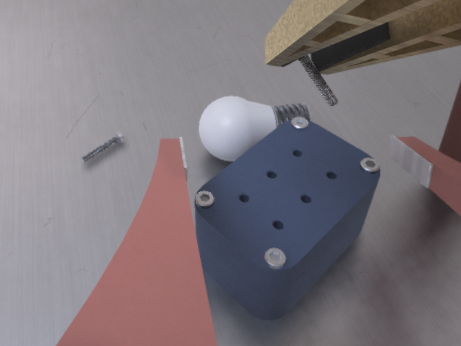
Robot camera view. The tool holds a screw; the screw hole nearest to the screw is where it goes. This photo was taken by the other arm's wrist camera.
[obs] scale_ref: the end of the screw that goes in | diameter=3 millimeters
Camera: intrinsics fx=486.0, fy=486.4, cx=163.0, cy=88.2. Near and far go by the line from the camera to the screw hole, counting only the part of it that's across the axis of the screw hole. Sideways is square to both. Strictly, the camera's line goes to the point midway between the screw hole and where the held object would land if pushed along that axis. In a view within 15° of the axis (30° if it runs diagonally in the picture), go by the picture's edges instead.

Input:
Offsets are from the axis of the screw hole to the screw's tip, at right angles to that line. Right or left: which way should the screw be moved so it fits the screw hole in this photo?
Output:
left
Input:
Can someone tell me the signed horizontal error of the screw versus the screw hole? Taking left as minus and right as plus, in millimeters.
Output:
+2.1 mm
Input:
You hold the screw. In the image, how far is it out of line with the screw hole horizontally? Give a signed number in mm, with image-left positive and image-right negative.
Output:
-2.1 mm
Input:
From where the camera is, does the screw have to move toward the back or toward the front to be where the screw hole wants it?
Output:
front
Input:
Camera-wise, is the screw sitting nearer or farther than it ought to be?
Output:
farther
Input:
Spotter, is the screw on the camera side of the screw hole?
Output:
No
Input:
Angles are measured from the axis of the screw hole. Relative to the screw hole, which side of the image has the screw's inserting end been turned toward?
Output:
Right
